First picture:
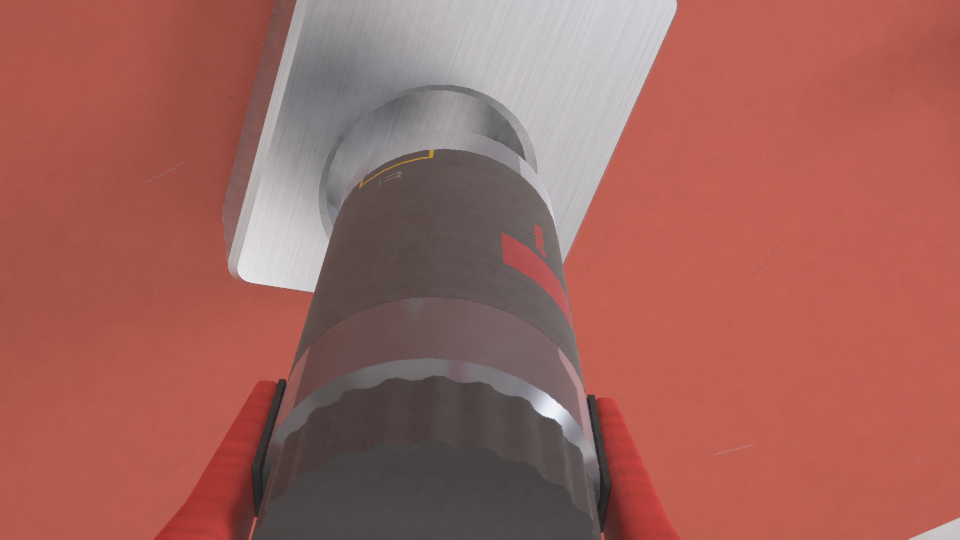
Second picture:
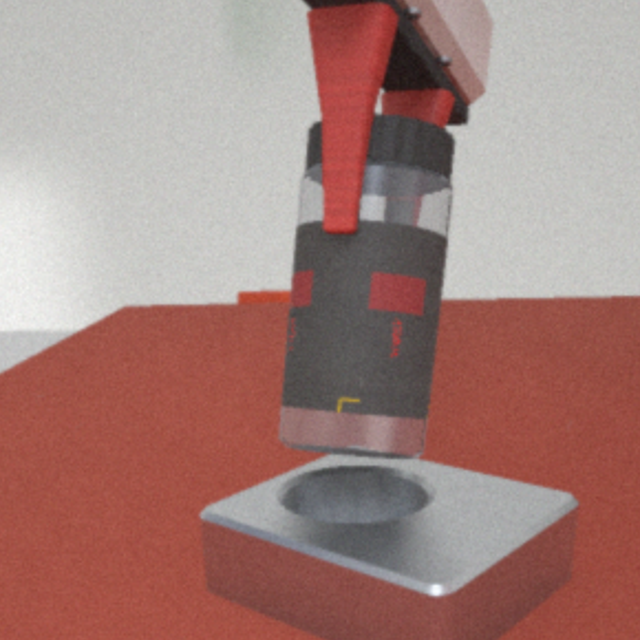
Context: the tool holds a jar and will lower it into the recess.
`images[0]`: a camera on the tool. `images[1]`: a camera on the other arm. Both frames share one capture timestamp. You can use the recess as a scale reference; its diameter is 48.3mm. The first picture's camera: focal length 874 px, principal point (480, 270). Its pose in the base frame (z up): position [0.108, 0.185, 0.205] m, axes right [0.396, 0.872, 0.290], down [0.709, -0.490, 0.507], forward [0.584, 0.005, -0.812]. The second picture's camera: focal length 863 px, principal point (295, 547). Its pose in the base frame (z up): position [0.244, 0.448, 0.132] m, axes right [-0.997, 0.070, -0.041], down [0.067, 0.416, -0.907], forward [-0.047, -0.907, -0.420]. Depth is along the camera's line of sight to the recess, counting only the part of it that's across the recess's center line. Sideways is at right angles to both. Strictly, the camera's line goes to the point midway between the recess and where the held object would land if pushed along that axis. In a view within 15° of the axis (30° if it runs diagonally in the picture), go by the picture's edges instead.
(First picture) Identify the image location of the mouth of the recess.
(431, 193)

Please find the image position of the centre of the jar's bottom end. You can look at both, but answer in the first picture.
(446, 226)

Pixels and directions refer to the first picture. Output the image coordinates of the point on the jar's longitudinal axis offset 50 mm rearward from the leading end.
(439, 361)

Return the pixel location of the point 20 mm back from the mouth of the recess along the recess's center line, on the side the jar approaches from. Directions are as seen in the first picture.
(454, 234)

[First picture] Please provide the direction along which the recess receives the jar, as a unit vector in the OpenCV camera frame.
[-0.29, -0.51, 0.81]

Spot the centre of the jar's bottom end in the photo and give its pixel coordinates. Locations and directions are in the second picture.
(350, 451)

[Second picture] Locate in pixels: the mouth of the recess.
(355, 491)

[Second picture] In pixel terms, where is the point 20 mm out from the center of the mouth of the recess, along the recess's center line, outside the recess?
(354, 433)

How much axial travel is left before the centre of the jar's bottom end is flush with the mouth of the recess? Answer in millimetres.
13.7 mm

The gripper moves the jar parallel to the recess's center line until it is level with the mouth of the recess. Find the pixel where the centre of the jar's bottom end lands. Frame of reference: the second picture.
(350, 491)

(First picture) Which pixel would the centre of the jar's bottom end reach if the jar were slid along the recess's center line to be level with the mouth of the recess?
(431, 199)

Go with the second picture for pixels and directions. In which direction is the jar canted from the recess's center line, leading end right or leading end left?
Left

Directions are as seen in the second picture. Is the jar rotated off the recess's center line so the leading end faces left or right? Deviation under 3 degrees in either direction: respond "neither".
Left

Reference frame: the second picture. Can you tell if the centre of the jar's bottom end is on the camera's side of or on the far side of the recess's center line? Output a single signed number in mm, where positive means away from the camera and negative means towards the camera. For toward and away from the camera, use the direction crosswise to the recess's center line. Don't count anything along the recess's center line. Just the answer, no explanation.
+0.5

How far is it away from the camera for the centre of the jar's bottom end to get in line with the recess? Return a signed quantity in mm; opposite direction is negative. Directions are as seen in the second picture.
-0.5

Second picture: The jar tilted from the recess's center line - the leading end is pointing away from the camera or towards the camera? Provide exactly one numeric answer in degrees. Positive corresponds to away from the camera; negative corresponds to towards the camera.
-15

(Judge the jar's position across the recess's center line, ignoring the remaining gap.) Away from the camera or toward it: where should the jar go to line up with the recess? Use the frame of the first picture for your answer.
Toward it

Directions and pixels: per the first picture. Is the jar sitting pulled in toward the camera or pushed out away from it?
Pushed out away from the camera, 1.4 mm.
